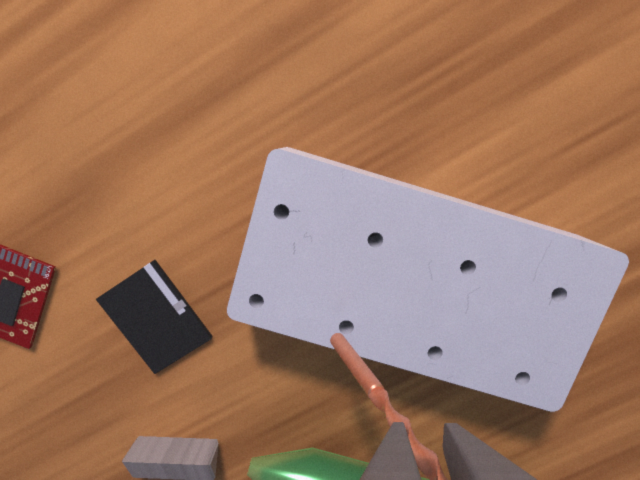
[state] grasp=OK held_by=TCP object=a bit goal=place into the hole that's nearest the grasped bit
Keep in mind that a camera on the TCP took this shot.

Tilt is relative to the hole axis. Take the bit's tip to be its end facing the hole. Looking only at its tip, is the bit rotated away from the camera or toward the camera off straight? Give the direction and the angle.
Toward the camera, 4°
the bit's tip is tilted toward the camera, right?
yes
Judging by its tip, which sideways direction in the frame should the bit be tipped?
Right
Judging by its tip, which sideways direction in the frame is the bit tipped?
Left
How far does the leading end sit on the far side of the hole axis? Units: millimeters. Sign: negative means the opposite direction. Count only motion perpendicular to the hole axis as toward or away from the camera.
-1.5
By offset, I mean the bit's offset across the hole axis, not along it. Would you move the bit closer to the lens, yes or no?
No
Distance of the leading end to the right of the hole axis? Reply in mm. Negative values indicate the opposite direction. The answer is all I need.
-2.7
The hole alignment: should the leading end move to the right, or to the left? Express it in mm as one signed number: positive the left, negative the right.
-2.7
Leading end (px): (336, 338)
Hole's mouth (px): (346, 327)
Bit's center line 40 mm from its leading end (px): (413, 442)
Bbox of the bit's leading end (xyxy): [329, 332, 343, 345]
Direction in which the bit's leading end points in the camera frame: [-0.30, -0.26, 0.92]
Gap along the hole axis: 10.7 mm
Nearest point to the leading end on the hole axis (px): (347, 344)
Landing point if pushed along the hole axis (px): (336, 322)
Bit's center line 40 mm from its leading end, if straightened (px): (337, 439)
